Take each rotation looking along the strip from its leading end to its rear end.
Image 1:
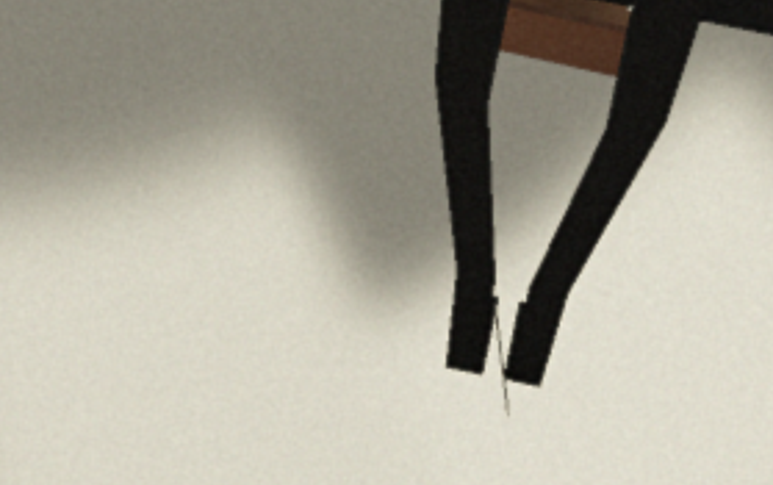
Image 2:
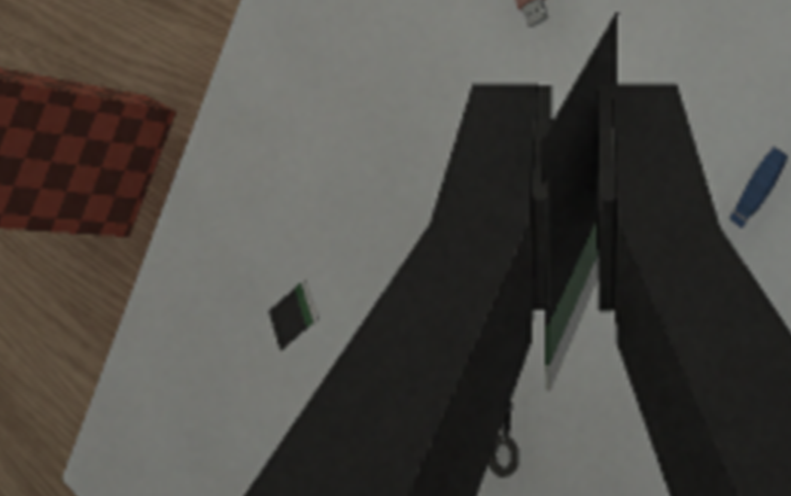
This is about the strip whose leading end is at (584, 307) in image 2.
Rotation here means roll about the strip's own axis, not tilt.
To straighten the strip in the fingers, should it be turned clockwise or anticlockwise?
Clockwise

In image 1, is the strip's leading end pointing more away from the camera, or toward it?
Toward
